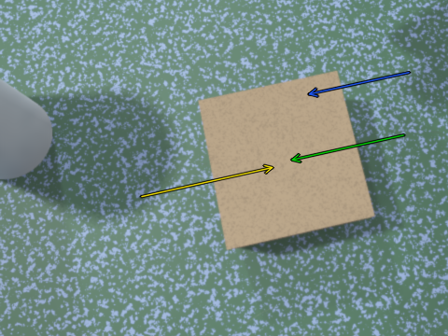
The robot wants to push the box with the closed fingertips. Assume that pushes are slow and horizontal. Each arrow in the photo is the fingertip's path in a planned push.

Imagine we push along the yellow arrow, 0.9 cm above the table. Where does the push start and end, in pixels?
From (141, 196) to (272, 167)

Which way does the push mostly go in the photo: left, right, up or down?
right

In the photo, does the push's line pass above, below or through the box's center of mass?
Through it

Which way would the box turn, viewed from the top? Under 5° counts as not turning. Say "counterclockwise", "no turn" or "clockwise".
no turn
